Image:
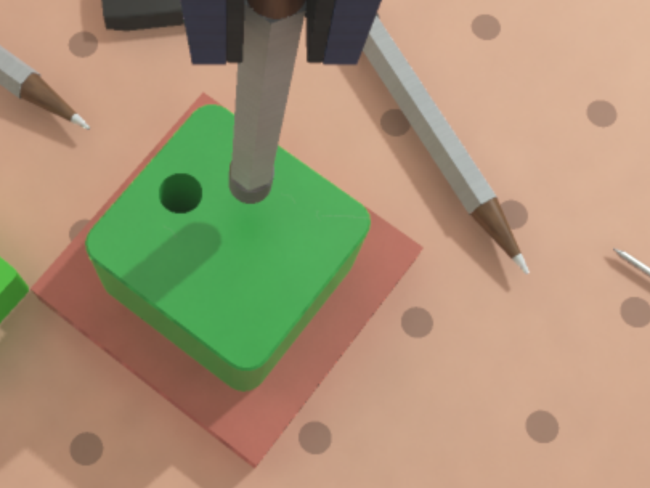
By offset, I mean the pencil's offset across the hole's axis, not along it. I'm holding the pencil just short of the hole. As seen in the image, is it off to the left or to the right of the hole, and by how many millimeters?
To the right, 15.9 mm
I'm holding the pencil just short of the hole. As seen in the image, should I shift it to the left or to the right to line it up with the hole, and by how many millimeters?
To the left, 15.9 mm
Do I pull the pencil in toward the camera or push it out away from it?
Push it out away from the camera, 3.4 mm.
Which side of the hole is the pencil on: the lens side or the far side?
the lens side
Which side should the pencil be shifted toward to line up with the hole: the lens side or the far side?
the far side
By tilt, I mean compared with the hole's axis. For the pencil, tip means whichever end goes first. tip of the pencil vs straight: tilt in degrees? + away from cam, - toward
+6°
